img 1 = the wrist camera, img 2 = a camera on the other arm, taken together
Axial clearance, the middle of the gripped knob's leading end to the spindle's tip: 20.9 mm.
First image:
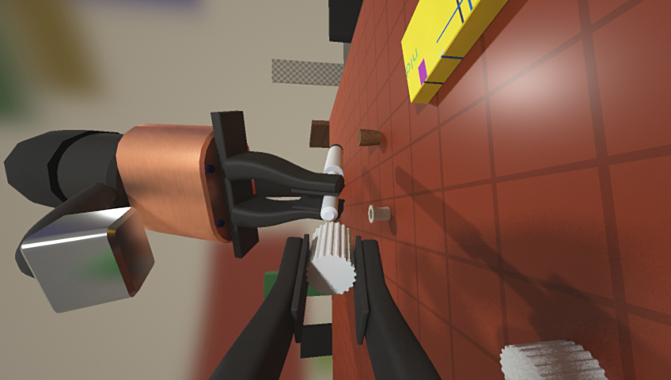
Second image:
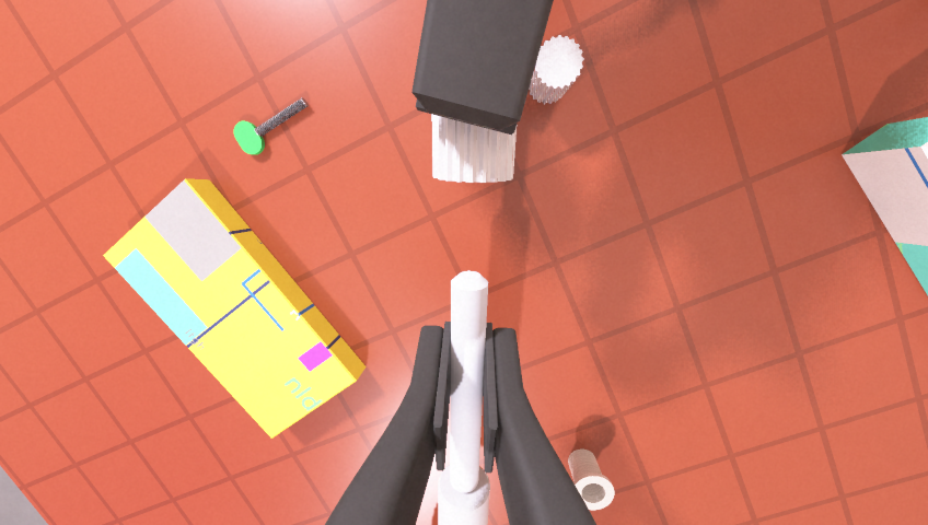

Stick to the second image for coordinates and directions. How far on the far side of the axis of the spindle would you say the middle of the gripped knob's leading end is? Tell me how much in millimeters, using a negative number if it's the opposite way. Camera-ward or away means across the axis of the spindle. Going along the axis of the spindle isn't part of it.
2.6
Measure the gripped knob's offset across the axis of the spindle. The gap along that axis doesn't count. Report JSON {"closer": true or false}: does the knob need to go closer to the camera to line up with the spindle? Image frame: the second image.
{"closer": true}
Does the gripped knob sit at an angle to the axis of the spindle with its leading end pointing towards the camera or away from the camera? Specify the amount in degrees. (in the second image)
0.2 deg away
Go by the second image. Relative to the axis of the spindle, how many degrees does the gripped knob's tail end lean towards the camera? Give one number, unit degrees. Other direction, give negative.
0.2
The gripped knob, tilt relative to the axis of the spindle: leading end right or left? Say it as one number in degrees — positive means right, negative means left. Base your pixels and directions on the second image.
0.1
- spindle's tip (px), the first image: x=329, y=216
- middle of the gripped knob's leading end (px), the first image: x=333, y=239
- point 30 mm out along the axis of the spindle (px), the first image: x=325, y=252
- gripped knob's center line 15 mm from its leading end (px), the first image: x=331, y=263
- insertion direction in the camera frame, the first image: [0.02, -0.35, 0.93]
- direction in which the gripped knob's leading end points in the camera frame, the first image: [0.03, -0.35, 0.94]
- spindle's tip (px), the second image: x=469, y=275
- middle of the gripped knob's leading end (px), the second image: x=472, y=177
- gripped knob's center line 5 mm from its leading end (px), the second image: x=473, y=151
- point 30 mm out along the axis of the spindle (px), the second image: x=473, y=129
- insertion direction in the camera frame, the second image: [-0.02, 0.93, 0.36]
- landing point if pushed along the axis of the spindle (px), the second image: x=470, y=270
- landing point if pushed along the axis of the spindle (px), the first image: x=334, y=216
